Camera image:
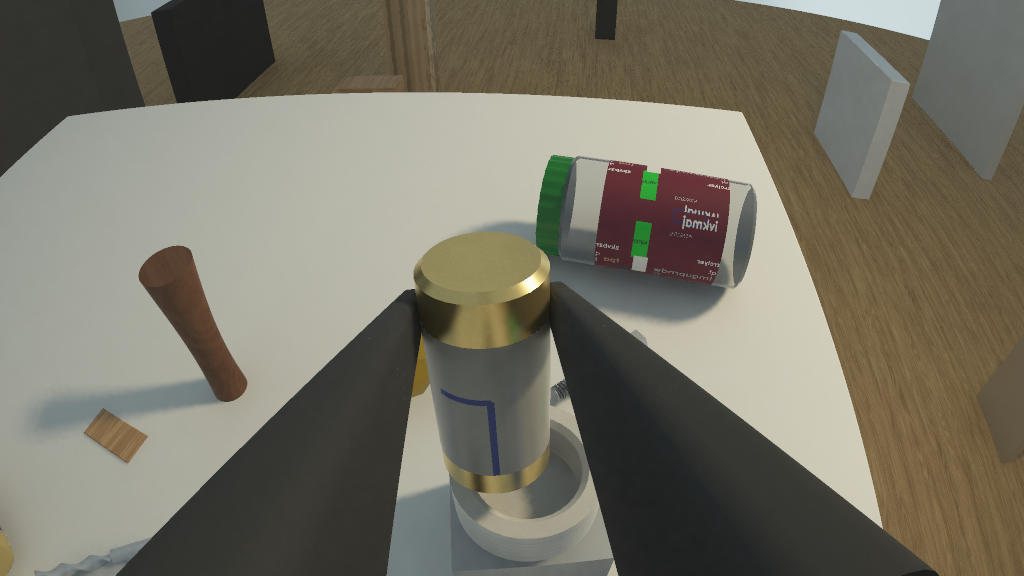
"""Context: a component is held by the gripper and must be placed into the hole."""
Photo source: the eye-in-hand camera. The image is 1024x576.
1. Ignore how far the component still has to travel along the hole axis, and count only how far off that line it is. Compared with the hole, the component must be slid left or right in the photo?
Right

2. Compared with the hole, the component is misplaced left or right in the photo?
Left

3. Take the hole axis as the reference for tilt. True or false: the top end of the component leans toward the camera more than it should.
False
